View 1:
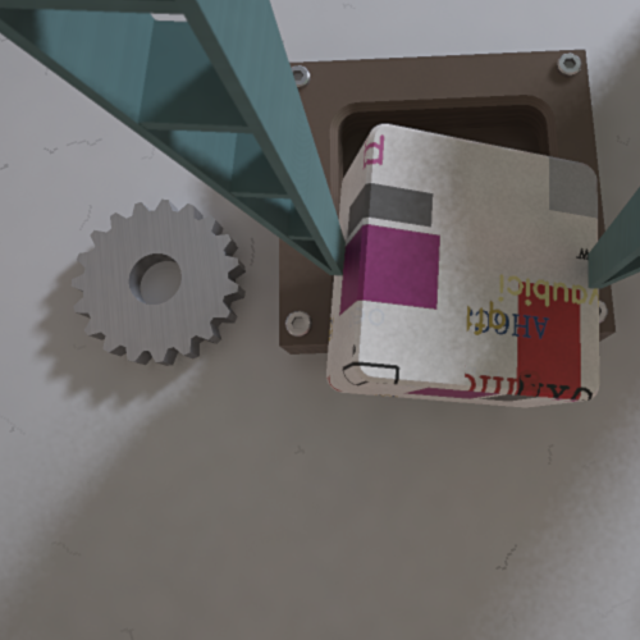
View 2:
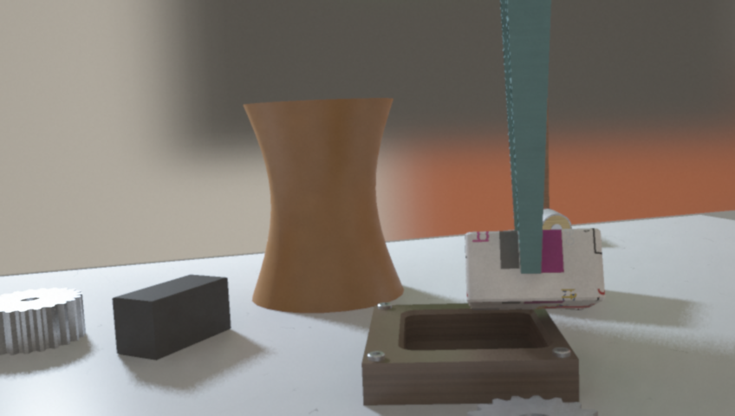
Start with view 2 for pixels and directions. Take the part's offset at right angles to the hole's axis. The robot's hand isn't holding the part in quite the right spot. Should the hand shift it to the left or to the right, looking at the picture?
It should shift it to the left.
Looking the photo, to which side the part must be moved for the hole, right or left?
Left
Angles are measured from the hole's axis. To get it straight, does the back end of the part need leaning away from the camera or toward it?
Toward the camera
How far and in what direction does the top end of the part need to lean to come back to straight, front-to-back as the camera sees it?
19° toward the camera
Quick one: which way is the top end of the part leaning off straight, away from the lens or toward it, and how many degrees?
Away from the lens, 19°
